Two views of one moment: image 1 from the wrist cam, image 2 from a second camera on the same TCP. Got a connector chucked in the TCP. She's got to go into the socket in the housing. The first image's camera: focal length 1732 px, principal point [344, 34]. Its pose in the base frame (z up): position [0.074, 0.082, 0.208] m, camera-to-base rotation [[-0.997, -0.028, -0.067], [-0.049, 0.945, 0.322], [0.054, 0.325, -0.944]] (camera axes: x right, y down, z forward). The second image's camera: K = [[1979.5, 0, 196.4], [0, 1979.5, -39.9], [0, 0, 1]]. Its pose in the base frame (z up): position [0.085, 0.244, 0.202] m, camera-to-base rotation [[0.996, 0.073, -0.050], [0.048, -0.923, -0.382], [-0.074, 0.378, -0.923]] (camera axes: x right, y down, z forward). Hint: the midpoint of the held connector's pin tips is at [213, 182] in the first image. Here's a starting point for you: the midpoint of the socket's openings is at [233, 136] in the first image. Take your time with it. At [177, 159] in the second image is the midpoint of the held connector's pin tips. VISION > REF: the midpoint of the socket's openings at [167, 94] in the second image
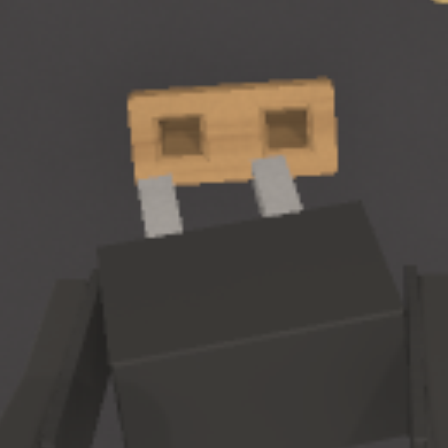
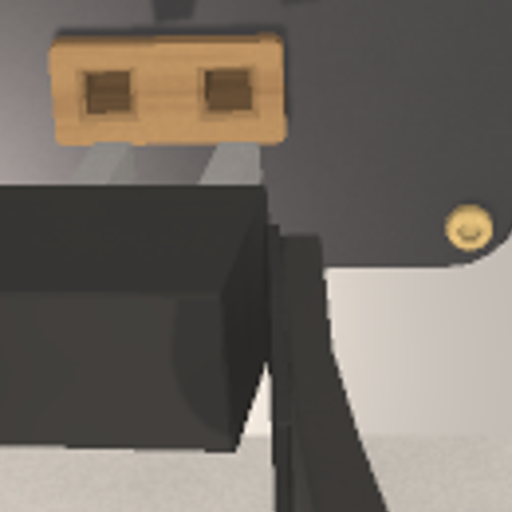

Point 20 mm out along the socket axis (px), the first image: [232, 210]
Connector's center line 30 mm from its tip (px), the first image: [252, 337]
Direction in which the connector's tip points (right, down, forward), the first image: [-0.18, -0.39, 0.90]
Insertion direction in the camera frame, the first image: [-0.05, -0.32, 0.94]
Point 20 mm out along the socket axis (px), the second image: [147, 193]
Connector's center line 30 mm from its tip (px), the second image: [95, 310]
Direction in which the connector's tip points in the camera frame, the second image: [0.20, -0.30, 0.93]
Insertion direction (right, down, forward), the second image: [0.07, -0.38, 0.92]
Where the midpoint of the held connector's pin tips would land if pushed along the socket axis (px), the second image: [188, 96]
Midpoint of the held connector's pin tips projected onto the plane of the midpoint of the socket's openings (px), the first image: [215, 135]
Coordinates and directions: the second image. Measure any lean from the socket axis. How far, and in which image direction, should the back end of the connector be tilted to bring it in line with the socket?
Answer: 8° to the right
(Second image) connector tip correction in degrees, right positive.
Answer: -8
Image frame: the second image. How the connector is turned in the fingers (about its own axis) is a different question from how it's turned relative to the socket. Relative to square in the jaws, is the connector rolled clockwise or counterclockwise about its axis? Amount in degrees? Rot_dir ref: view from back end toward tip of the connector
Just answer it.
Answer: Counterclockwise, 4°
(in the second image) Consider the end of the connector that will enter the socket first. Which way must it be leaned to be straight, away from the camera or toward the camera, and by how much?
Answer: Toward the camera, 3°
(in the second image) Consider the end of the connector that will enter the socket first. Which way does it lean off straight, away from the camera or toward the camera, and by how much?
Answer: Away from the camera, 3°
